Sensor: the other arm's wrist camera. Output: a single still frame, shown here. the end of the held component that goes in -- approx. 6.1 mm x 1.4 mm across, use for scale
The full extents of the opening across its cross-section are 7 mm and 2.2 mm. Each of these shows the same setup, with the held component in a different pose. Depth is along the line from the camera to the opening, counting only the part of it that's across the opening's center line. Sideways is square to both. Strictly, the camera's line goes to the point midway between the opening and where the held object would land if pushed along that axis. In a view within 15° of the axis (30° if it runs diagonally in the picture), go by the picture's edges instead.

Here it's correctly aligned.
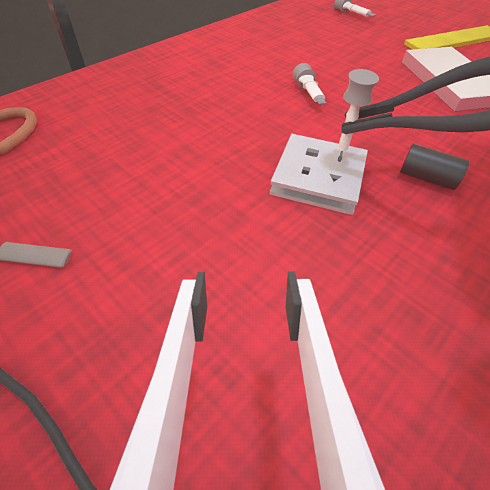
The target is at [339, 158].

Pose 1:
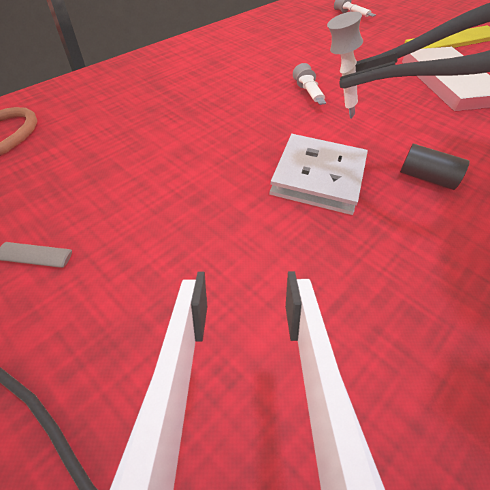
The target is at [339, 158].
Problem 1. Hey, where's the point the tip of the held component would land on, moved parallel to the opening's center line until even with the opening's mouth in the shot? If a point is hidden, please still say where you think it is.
[341, 155]
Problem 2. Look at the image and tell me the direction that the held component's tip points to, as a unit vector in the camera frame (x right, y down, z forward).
[0.30, 0.61, 0.73]

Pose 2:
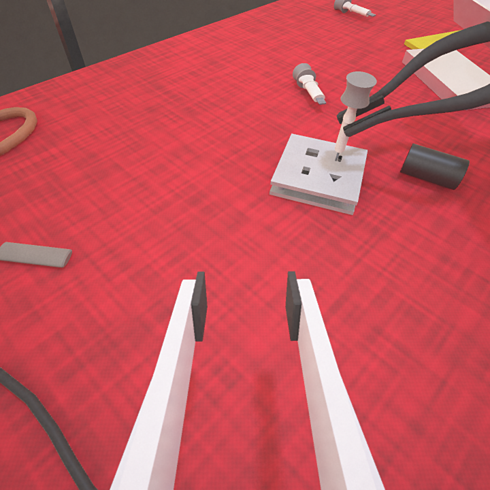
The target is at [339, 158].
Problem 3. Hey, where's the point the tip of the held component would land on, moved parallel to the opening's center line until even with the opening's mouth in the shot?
[336, 158]
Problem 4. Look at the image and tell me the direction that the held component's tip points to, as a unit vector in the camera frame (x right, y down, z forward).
[-0.05, 0.61, 0.79]

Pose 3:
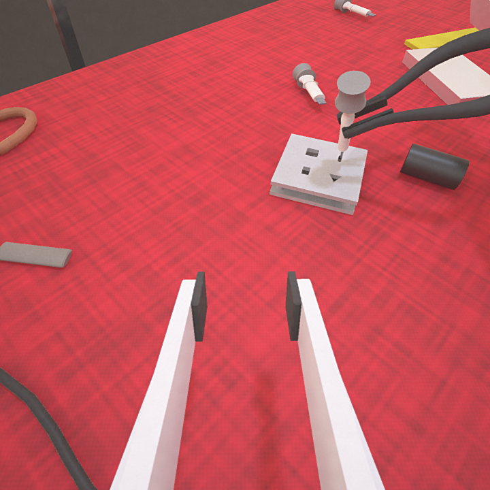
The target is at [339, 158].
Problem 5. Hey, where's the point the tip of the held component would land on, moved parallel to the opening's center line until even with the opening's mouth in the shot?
[339, 163]
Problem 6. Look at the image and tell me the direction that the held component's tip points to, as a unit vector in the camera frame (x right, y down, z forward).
[0.13, 0.45, 0.88]

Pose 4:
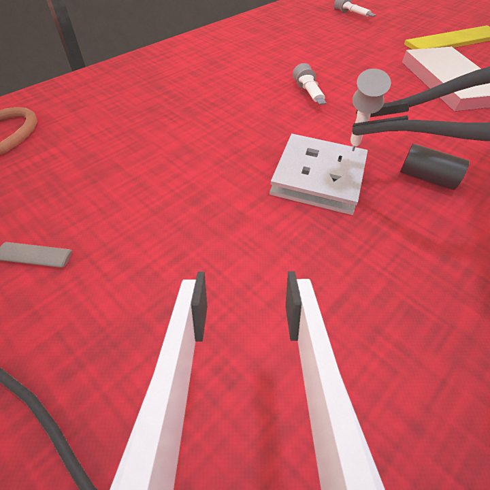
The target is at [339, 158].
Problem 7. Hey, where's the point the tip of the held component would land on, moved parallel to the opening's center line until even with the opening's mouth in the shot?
[349, 160]
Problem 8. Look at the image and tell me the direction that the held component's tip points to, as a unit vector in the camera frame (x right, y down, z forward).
[0.09, 0.34, 0.93]

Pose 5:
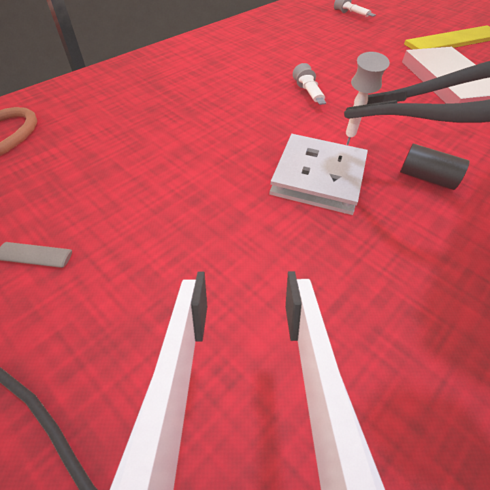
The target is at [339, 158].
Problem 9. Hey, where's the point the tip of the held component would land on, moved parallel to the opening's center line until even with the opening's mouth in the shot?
[343, 157]
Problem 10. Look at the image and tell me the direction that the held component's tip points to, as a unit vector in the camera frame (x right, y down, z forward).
[0.01, 0.52, 0.86]

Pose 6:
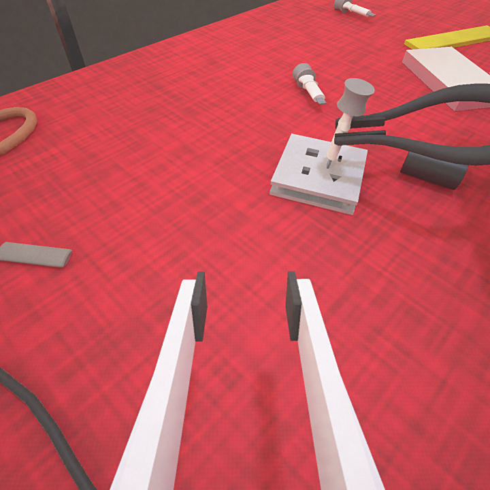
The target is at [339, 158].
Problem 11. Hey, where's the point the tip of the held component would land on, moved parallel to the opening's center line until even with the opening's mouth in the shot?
[327, 166]
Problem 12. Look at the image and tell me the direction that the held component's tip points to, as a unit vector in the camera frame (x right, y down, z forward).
[-0.14, 0.61, 0.78]

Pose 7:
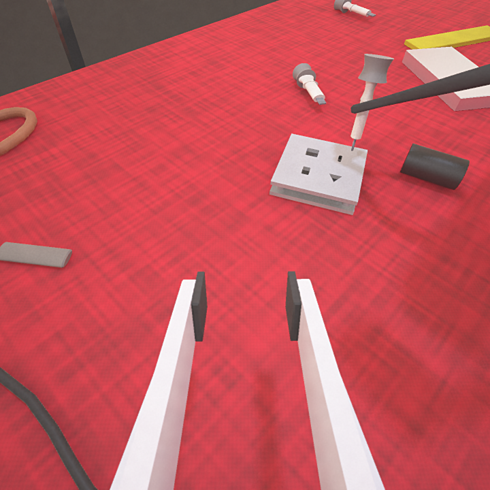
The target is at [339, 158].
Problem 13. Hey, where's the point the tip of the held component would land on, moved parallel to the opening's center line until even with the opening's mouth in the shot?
[348, 160]
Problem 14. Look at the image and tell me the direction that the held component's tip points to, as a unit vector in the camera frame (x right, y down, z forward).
[-0.11, 0.81, 0.58]
